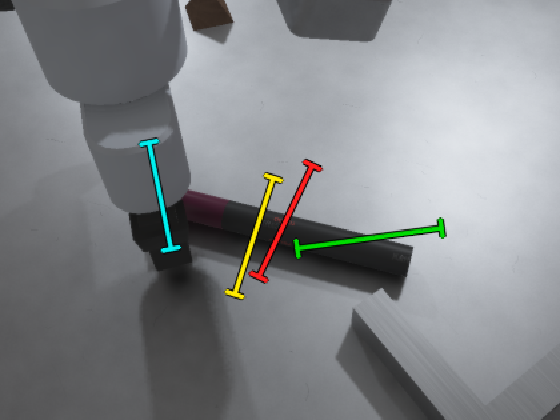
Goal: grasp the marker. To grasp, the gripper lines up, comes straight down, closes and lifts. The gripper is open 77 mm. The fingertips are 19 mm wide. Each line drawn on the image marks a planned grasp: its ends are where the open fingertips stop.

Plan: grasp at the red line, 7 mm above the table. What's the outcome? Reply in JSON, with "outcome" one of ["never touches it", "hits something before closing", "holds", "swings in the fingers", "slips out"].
{"outcome": "holds"}
